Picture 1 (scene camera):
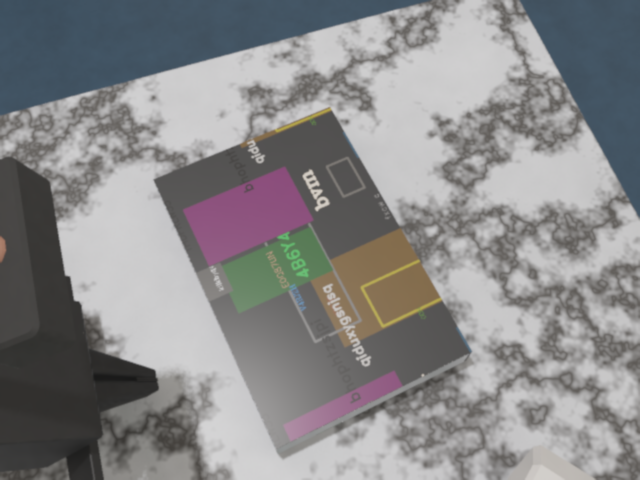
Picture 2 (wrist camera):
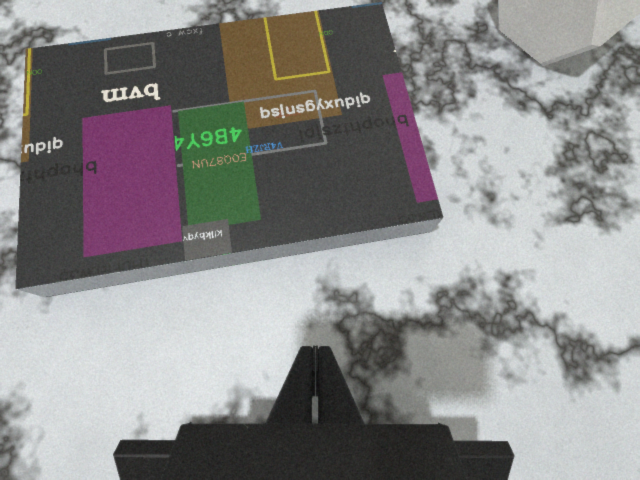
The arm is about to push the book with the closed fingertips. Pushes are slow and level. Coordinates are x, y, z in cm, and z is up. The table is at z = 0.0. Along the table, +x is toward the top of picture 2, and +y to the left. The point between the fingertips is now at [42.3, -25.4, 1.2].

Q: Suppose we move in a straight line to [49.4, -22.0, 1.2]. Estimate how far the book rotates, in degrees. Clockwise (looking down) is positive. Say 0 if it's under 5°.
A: 0

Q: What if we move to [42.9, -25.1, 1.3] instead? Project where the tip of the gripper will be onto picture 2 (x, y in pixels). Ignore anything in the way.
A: [309, 343]

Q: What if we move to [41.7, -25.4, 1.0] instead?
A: [315, 372]

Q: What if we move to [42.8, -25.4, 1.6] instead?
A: [315, 345]
